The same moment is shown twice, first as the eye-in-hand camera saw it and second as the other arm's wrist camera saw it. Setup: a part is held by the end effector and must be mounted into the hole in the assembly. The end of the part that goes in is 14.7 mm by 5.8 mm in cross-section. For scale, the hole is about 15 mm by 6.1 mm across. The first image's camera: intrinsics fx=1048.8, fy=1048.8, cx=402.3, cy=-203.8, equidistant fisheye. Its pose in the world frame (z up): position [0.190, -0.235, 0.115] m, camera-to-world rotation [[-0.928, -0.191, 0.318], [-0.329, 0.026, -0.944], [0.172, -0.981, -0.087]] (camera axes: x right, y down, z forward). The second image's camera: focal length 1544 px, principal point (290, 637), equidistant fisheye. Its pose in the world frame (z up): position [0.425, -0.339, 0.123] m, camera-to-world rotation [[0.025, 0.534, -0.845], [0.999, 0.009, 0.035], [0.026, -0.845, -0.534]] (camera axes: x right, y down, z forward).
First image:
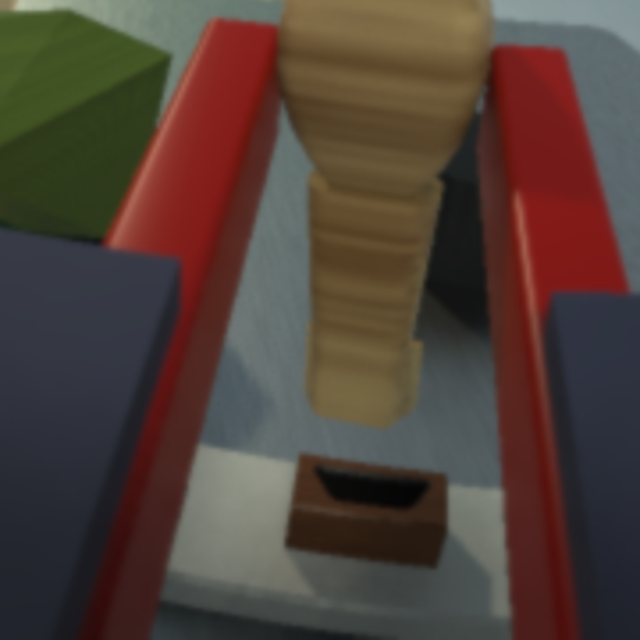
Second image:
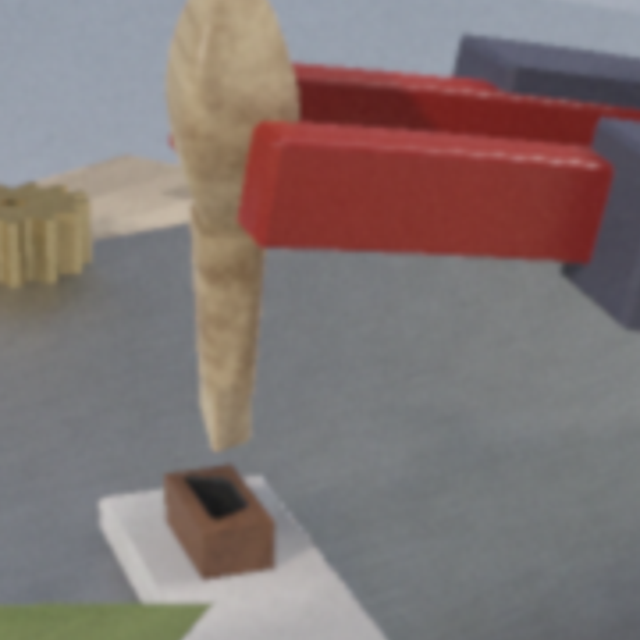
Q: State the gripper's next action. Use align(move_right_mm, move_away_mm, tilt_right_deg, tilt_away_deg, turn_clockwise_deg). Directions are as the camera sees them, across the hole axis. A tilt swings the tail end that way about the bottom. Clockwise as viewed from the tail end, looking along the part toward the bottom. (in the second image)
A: align(-1.1, 4.3, 0, 5, -10)
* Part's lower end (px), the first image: (354, 410)
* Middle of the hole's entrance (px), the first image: (372, 489)
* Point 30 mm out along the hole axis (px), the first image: (412, 313)
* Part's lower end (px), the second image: (226, 427)
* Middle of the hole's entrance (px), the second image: (218, 495)
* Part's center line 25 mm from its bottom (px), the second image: (227, 271)
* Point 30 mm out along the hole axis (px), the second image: (219, 310)
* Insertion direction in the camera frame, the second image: [-0.03, 0.85, 0.53]
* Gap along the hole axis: 13.3 mm
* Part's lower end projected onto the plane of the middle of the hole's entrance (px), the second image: (225, 507)
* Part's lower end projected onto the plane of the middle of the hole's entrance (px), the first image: (339, 483)
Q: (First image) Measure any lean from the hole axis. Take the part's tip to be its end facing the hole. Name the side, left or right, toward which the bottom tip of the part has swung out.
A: right
